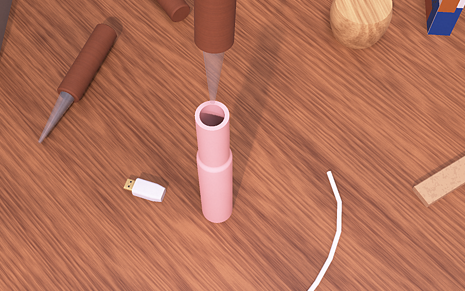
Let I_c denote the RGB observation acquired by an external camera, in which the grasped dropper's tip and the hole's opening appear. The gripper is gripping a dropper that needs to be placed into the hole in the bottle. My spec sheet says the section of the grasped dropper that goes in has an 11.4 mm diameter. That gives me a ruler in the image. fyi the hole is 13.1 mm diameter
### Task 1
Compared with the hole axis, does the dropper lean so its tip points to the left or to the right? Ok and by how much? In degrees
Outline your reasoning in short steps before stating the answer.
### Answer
Tip at (212, 102)
50 mm back along its center line: (214, 27)
If it were straight, that would be at (209, 42)
The difference has a component of 5.8 px to the right
At about 2.29 px/mm, that's 5.8 / 2.29 = 2.5 mm
Its top leans asin(2.5 / 50) = 3° that way, so its tip points to the left
=> Left, 3°

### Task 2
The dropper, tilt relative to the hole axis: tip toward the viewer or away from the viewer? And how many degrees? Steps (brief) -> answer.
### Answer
Tip at (212, 102)
50 mm back along its center line: (214, 27)
If it were straight, that would be at (209, 42)
The difference has a component of 15.2 px away from the viewer
At about 1.84 px/mm, that's 15.2 / 1.84 = 8.3 mm
Its top leans asin(8.3 / 50) = 10° that way, so its tip points toward the viewer
=> Toward, 10°

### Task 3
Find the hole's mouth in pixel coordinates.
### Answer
(212, 115)

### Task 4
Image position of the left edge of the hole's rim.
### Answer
(199, 116)

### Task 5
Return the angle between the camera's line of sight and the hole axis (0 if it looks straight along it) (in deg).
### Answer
30°

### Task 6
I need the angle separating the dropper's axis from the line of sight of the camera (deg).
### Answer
41°

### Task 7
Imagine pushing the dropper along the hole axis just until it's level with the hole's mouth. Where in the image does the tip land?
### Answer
(213, 112)
